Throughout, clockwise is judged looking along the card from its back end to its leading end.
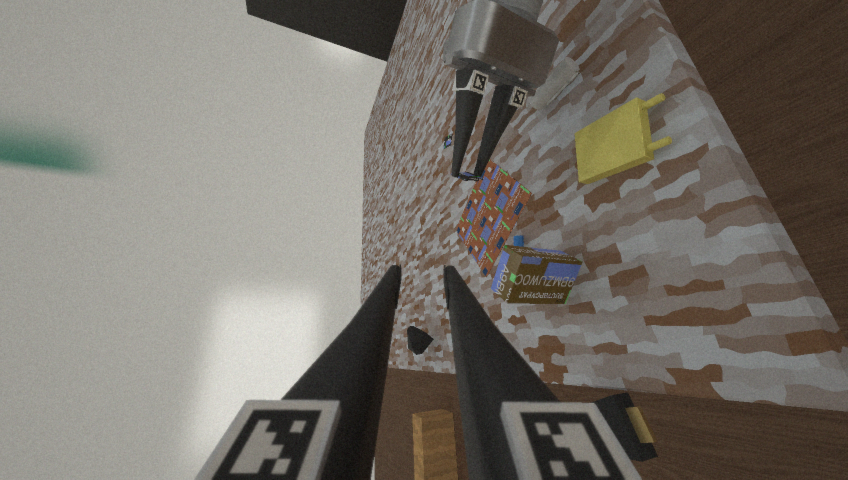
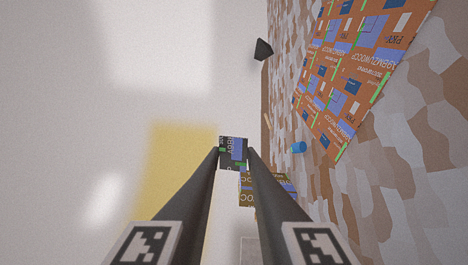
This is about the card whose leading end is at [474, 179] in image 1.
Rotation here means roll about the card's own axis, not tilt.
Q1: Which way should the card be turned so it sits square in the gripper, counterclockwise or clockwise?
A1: Counterclockwise
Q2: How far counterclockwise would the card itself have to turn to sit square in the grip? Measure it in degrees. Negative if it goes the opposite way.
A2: 11
